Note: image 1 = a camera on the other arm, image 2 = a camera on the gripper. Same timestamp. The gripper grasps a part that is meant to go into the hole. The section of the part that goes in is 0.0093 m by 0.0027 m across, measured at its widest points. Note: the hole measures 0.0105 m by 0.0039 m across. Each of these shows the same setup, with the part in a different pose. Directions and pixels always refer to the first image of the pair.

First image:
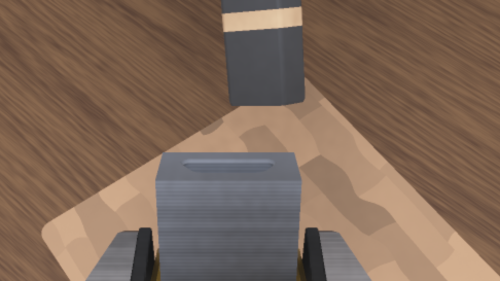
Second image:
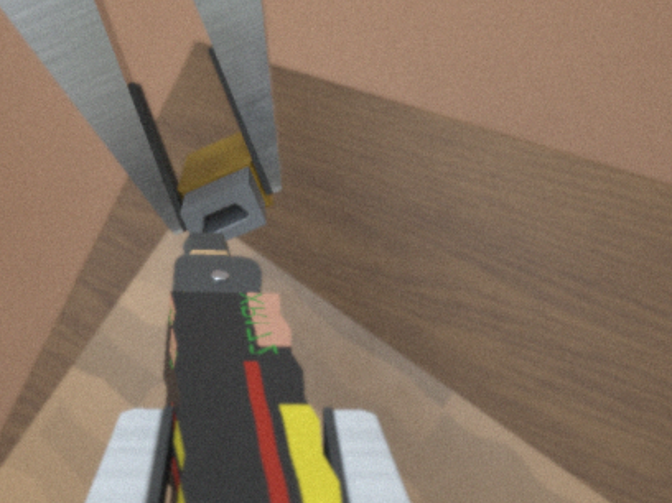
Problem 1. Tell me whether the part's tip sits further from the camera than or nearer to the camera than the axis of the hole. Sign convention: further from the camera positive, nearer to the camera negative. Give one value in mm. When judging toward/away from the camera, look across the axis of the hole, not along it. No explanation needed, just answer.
0.2

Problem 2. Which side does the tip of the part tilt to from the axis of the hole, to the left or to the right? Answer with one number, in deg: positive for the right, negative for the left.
5

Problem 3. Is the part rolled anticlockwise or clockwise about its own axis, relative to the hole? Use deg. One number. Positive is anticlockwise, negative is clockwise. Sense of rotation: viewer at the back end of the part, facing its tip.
-29

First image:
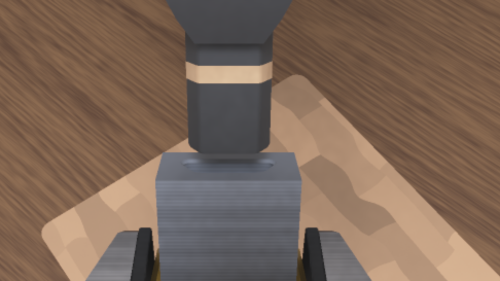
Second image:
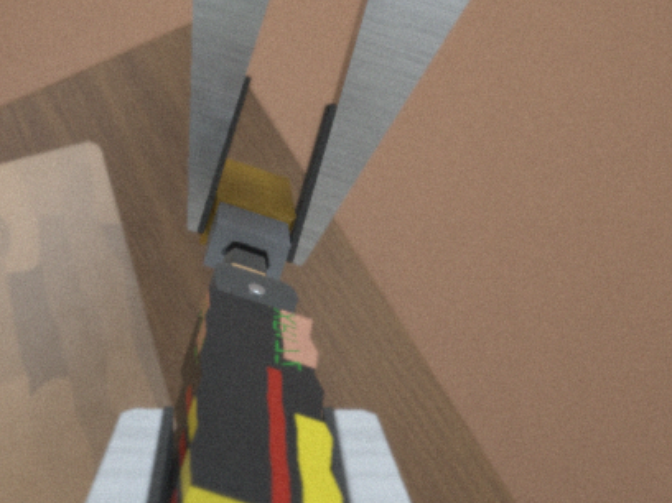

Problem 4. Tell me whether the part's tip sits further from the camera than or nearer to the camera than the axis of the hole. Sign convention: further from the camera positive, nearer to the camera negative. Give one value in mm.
-0.1

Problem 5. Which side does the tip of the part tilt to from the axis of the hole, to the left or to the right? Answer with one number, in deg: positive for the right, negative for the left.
0

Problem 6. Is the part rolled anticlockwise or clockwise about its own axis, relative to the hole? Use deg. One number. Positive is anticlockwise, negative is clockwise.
0

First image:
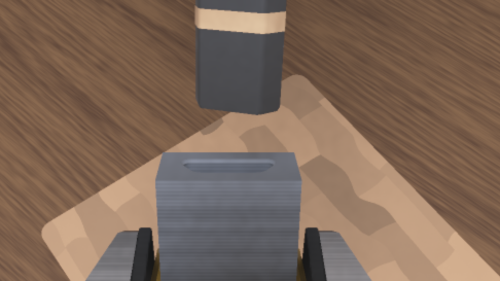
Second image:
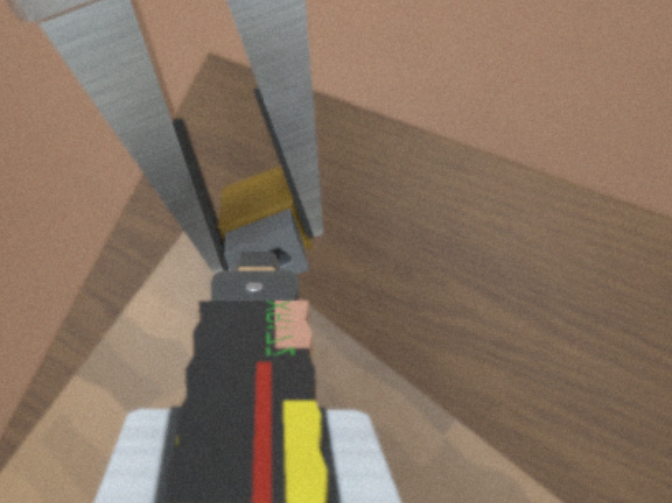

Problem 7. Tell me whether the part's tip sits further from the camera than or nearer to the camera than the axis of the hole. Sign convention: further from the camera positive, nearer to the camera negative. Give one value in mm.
-4.7

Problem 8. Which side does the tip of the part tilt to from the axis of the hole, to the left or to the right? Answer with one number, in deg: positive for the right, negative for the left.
-1

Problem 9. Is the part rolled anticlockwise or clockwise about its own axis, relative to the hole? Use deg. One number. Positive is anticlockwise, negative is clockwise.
-20
